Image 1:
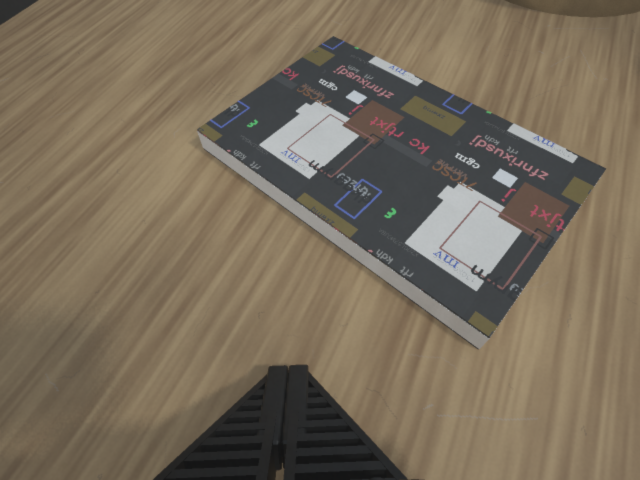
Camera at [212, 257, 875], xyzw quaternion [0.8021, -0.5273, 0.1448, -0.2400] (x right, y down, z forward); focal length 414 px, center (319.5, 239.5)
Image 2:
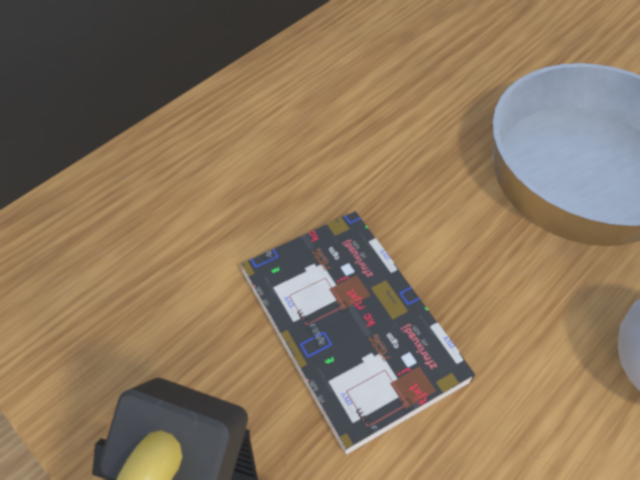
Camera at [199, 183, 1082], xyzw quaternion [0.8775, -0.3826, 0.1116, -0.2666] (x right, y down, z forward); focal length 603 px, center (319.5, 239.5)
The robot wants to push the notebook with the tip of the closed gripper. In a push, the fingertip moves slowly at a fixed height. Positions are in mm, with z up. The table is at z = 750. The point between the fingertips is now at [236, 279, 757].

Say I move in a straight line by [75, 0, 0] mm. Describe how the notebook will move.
It slides along with almost no turn.

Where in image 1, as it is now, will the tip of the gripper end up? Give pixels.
[376, 186]

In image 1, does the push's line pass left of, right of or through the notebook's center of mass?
Through it
